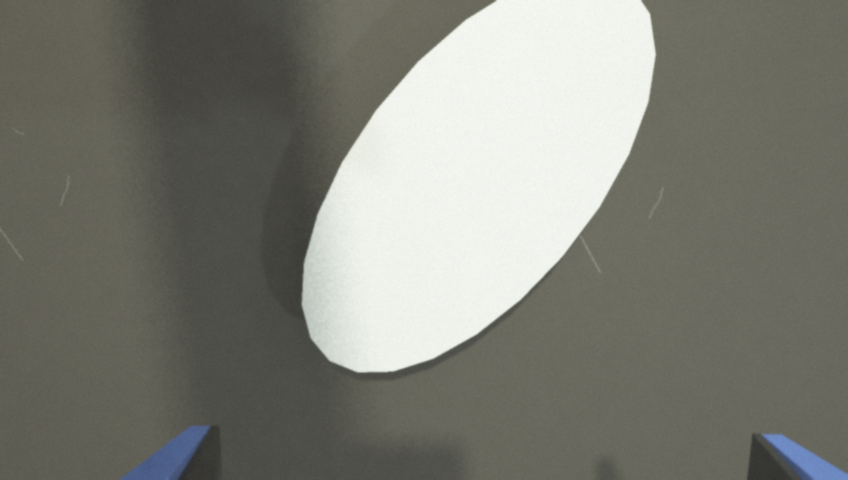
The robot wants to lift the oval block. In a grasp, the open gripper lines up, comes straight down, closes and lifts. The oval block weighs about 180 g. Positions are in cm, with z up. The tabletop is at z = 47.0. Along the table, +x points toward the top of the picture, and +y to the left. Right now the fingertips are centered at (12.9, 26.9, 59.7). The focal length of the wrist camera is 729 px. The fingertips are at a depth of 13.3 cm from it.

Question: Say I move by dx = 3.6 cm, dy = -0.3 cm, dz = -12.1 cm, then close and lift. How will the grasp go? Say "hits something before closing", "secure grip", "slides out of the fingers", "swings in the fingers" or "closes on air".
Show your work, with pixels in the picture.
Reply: Open fingertips: (327, 171) and (614, 174)
Their height above the table: 0.6 cm
Way in: clear.
The fingers overlap it by 1.8 cm from their tips.
Width at the pads: 9.1 cm
Once gripped, the pads press on it about 25° from head-on.
Weight: about 180 g
Center of mass: (469, 179), 0.2 cm horizontally from the middle of where it's gripped
The pads can hold that.
Answer: secure grip
